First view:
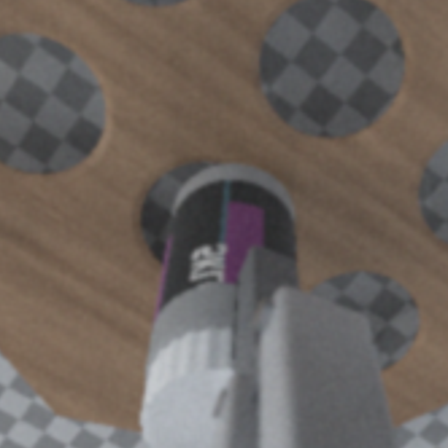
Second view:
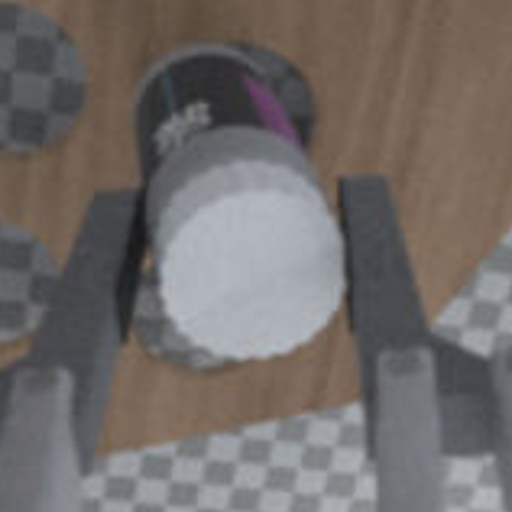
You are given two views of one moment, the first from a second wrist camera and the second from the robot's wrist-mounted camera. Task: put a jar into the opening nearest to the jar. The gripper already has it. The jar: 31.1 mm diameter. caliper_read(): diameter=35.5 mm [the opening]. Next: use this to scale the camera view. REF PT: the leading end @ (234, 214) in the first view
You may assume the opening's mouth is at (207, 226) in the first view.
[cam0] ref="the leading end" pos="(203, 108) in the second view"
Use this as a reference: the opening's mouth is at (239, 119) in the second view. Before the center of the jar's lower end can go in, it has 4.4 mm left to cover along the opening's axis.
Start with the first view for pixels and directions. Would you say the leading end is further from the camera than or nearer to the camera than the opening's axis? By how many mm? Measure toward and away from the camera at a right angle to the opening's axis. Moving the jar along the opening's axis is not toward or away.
nearer, 6.1 mm
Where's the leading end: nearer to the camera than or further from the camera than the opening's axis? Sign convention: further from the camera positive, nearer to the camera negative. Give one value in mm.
-6.1
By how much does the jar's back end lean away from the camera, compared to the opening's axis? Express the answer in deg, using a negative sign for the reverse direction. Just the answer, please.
6
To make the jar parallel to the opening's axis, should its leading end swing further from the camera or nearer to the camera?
further
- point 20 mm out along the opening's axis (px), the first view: (202, 260)
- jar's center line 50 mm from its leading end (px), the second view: (231, 199)
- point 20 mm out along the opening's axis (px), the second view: (242, 155)
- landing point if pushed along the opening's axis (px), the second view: (203, 101)
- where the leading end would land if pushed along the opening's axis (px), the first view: (235, 208)
